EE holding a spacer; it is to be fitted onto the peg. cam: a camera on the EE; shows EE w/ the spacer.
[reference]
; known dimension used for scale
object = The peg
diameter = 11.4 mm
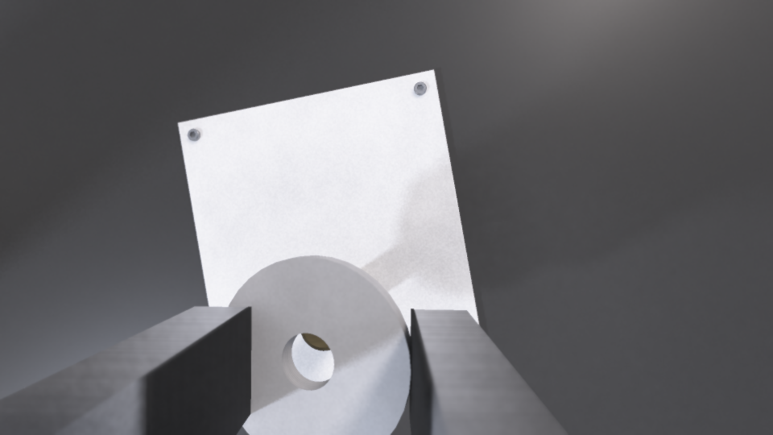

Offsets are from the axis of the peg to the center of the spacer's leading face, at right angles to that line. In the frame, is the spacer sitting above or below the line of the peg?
Below

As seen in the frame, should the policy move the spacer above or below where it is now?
Above

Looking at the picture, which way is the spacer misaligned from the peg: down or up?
Down

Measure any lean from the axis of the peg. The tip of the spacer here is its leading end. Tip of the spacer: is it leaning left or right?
Right.

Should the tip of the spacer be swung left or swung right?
It should be swung left.

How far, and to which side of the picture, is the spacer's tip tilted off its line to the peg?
9.1° to the right
